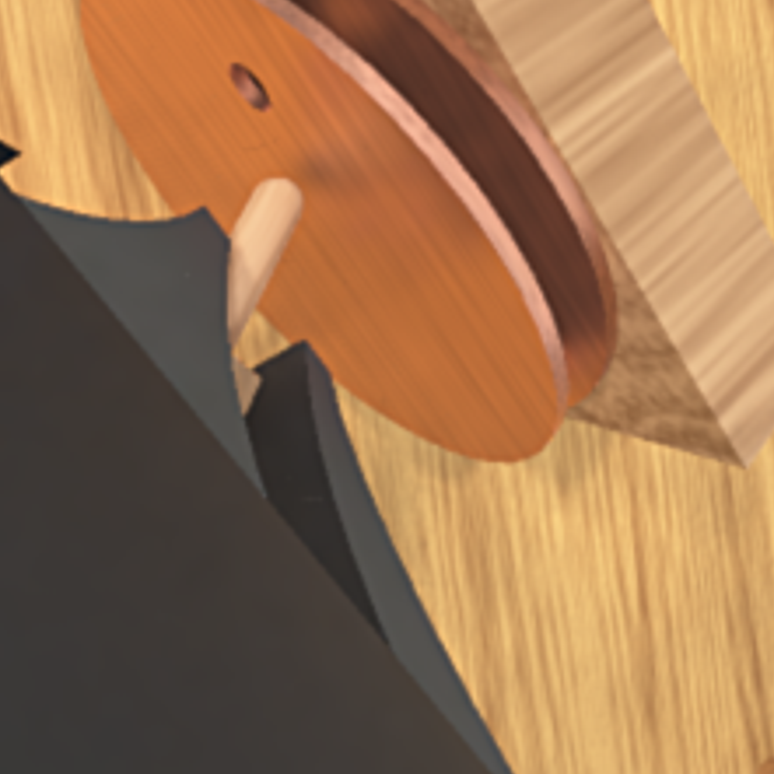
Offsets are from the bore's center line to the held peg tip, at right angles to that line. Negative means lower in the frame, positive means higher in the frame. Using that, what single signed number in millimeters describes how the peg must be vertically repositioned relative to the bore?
+13.2 mm
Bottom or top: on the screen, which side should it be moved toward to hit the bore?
top
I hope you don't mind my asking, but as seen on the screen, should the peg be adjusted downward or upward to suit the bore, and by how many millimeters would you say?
Upward, 13.2 mm
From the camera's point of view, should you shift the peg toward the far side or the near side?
The near side
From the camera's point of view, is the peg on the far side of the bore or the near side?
The far side
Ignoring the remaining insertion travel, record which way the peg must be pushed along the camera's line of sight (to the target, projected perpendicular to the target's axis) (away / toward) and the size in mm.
Toward, 9.3 mm
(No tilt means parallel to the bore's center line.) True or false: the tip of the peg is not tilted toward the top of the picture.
False
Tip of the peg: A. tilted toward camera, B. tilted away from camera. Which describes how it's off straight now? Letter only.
B
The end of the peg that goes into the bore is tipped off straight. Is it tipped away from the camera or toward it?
away
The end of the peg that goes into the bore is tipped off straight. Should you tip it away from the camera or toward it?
toward
